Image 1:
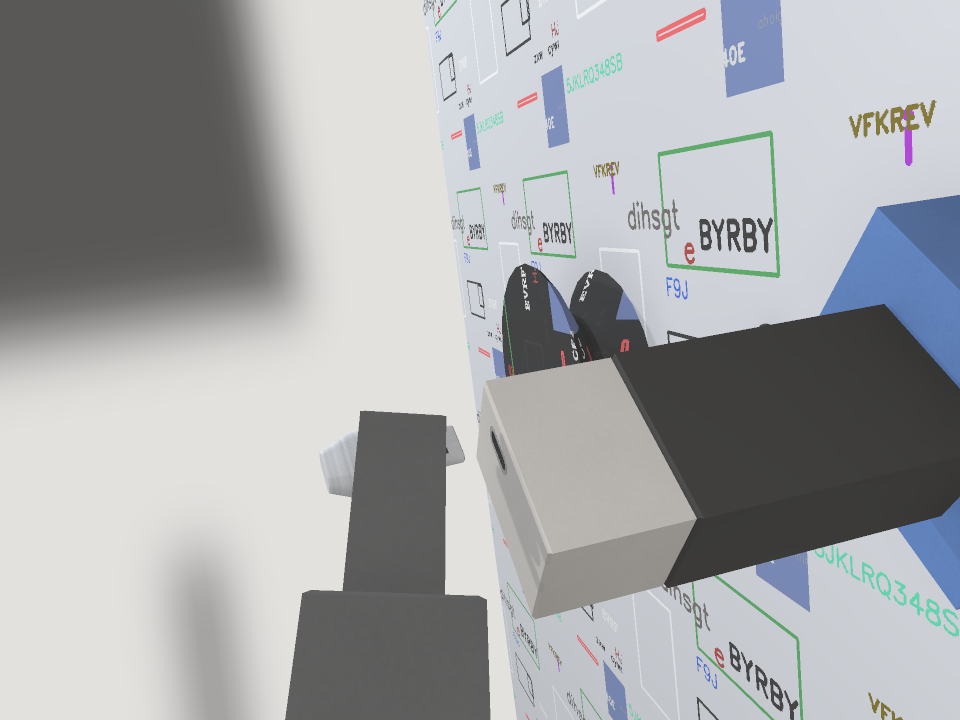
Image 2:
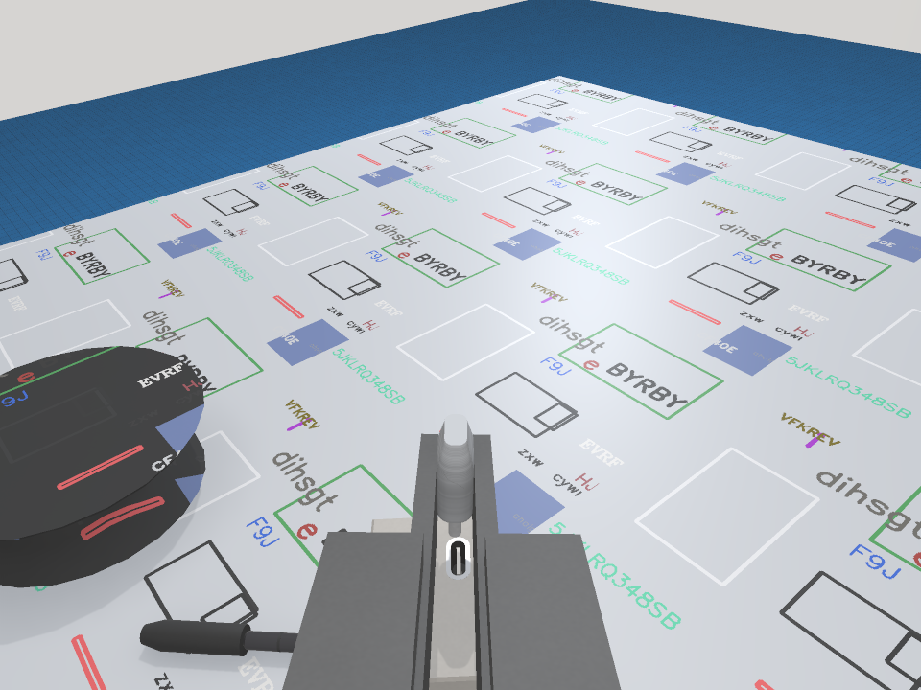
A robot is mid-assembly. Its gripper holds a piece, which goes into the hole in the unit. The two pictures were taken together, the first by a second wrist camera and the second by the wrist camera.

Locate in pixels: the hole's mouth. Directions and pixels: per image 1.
[498, 450]

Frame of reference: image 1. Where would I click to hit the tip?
[458, 443]

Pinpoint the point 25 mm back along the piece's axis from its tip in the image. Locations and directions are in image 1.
[327, 472]

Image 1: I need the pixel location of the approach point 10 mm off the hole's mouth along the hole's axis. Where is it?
[447, 460]

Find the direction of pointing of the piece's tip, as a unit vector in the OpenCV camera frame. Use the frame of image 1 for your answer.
[0.93, -0.17, 0.31]

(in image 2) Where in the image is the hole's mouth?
[458, 558]

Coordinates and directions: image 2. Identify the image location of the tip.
[455, 521]

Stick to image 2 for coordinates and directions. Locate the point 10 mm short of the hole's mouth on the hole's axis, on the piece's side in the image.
[455, 523]

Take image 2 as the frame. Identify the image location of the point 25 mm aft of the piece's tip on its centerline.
[455, 431]

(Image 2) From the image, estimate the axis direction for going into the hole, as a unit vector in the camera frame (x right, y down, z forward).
[0.05, 0.82, 0.57]

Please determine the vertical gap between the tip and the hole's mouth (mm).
6.9 mm

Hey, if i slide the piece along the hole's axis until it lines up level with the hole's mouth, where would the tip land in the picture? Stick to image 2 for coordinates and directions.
[456, 544]

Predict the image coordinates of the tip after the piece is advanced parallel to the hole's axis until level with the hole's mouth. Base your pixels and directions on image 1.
[492, 436]

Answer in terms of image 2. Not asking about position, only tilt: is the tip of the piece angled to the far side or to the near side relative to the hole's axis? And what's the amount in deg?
far side, 4 deg

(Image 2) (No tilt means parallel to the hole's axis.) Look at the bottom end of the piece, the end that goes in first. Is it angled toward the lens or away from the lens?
away

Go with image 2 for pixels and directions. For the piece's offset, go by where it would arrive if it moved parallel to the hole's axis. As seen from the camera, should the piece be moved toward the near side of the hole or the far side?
near

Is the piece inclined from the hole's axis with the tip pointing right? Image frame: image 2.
no

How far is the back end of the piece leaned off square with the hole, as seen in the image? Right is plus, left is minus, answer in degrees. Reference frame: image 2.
3°
